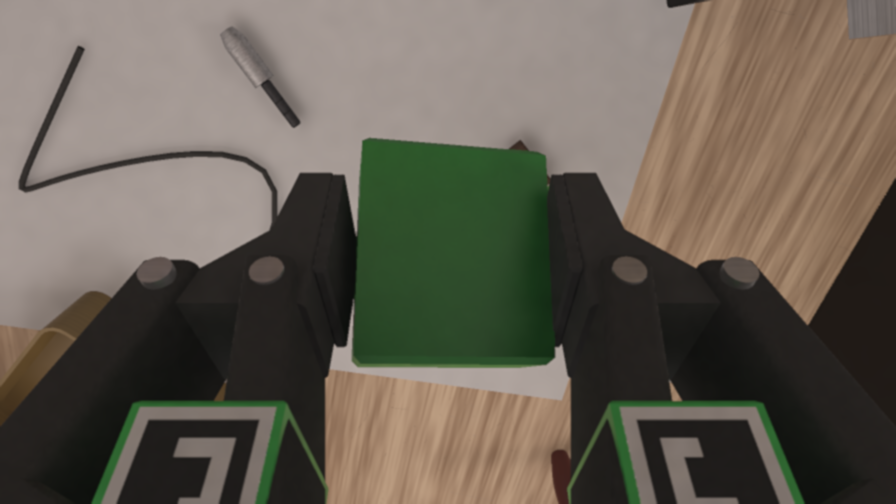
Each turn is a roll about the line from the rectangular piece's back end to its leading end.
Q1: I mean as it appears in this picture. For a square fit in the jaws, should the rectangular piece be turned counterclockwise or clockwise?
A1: Counterclockwise
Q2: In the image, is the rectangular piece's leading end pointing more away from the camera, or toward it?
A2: Away
